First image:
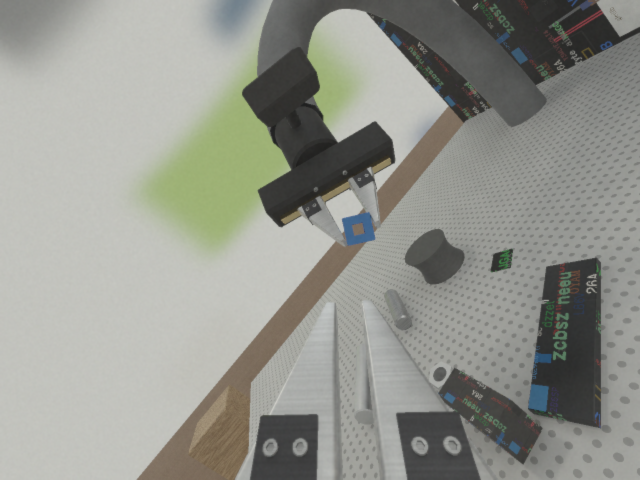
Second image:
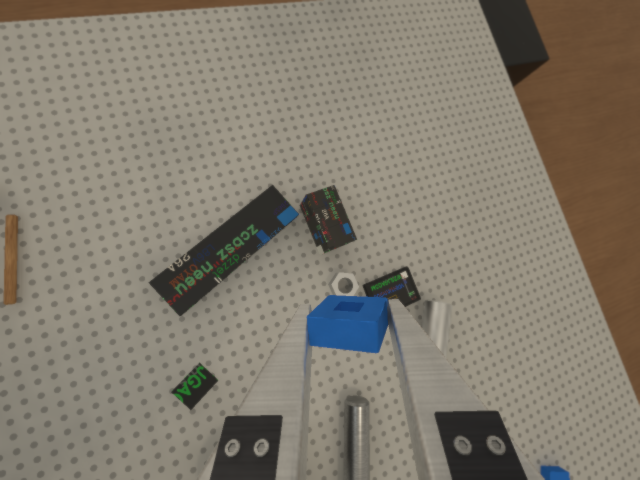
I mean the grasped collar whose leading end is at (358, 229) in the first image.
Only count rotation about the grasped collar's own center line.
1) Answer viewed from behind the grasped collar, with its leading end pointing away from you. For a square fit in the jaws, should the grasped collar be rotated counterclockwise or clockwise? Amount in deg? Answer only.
Clockwise, 16°
